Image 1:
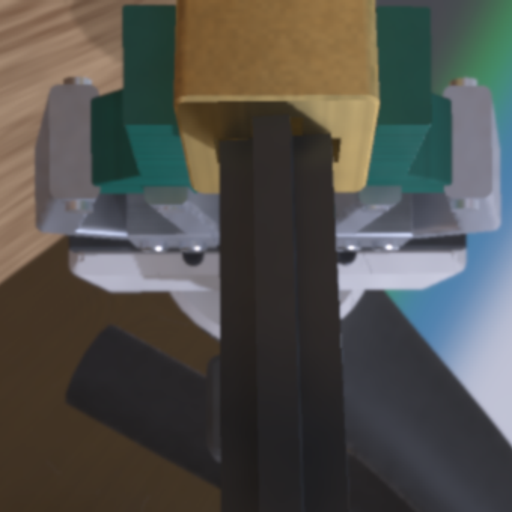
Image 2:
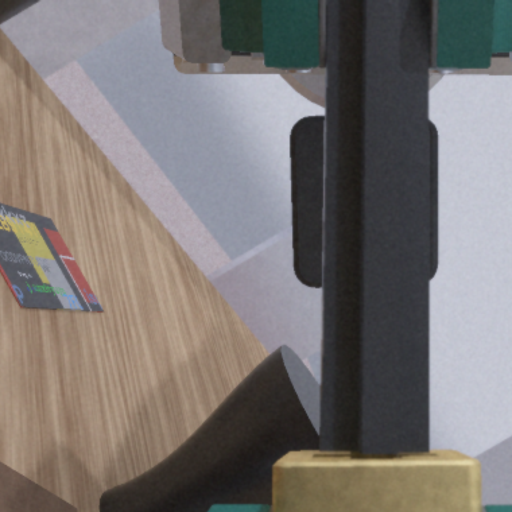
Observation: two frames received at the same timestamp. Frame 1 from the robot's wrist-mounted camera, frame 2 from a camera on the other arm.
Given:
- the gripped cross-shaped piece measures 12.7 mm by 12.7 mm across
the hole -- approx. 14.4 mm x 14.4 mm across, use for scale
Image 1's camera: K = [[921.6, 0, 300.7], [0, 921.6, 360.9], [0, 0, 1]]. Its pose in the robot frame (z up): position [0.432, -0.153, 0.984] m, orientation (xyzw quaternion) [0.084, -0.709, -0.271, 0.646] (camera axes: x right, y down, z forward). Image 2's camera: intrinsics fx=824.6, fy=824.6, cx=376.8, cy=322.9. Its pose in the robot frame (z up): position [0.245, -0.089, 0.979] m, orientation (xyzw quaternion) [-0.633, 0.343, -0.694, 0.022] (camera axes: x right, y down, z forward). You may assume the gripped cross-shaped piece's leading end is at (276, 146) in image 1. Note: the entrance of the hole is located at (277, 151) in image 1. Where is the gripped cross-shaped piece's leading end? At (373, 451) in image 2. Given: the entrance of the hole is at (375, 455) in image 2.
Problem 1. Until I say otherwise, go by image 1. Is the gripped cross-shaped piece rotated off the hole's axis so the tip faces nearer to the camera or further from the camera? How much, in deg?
further, 1°
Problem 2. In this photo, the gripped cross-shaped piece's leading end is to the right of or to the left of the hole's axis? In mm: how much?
0 mm
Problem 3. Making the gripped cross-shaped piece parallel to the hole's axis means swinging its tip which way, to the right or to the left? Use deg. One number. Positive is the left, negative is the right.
-1
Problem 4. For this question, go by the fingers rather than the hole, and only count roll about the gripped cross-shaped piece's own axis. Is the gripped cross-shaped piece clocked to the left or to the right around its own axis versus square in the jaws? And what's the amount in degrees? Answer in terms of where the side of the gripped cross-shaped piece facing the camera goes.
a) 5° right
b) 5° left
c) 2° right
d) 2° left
b
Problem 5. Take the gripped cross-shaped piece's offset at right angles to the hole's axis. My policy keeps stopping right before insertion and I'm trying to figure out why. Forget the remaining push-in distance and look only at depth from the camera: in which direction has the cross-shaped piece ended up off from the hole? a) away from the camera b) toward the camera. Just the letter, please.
b
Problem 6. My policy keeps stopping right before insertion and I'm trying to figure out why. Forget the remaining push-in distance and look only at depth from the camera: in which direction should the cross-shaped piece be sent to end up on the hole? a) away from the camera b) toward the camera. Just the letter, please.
a
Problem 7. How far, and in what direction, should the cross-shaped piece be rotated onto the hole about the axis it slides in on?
5 degrees clockwise
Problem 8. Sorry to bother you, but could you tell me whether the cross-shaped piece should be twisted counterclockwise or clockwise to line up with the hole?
Clockwise
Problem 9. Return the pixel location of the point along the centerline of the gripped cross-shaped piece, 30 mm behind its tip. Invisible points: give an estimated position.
(283, 400)
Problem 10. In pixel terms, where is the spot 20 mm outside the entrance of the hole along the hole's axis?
(279, 314)
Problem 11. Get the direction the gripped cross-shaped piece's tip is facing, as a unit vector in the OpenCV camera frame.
[-0.03, -0.95, 0.30]
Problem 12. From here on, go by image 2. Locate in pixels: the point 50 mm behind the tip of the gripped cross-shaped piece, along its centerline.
(376, 48)
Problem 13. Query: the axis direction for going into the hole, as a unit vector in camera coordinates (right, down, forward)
[0.01, 1.00, -0.10]
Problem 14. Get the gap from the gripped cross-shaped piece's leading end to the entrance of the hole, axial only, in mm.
0 mm
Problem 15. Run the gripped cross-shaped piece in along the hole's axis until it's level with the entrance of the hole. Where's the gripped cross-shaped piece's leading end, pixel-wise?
(373, 454)
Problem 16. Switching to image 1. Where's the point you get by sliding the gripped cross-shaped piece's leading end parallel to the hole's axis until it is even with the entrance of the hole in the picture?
(276, 143)
